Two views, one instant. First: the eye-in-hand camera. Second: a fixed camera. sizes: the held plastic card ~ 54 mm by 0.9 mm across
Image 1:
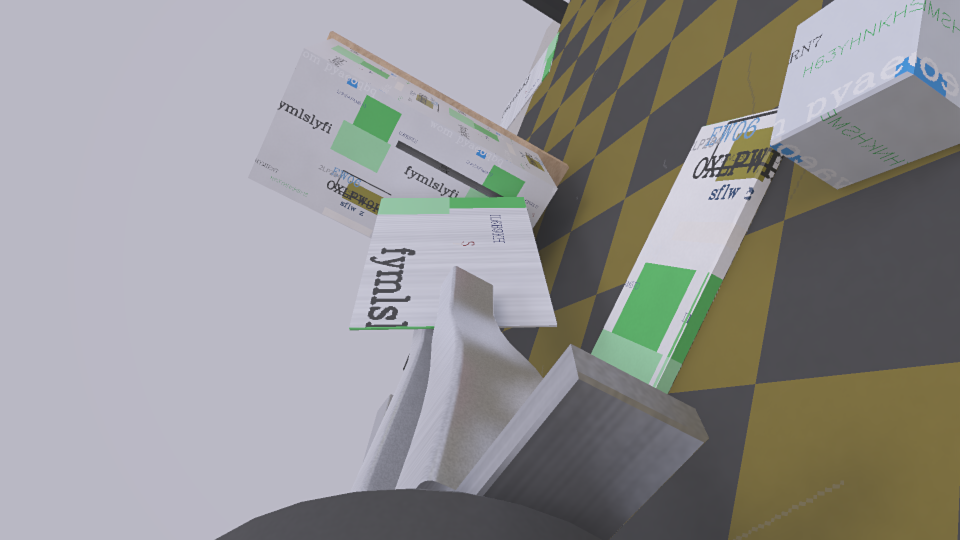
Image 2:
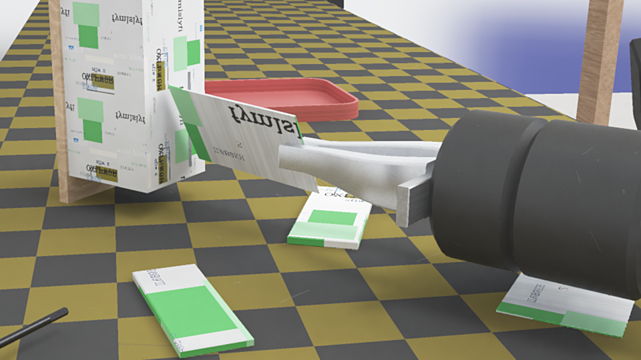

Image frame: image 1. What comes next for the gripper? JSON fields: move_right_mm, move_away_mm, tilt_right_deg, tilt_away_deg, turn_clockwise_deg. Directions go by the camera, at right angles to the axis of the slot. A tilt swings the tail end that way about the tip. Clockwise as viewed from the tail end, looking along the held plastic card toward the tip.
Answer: {"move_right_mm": 4.3, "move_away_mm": -6.7, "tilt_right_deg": 1, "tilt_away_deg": -6, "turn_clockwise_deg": 29}
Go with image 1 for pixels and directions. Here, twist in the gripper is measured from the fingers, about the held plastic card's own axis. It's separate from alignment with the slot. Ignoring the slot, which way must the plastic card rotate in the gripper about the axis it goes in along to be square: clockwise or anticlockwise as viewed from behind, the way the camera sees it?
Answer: clockwise
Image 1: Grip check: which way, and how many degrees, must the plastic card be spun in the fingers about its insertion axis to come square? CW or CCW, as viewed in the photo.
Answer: CW 30°
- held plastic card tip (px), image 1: [452, 198]
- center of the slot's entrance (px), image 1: [463, 179]
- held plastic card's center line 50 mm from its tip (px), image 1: [453, 261]
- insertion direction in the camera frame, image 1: [-0.05, -0.40, 0.92]
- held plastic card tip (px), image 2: [184, 123]
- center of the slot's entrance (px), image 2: [189, 120]
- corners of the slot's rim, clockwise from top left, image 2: [187, 72], [190, 71], [191, 166], [188, 167]
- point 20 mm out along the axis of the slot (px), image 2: [218, 125]
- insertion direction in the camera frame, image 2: [-0.87, -0.17, 0.47]
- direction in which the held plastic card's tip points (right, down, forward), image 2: [-0.82, -0.23, 0.53]
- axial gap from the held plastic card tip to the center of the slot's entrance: 2 mm
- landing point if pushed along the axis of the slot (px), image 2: [180, 122]
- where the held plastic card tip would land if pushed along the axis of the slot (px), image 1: [452, 196]
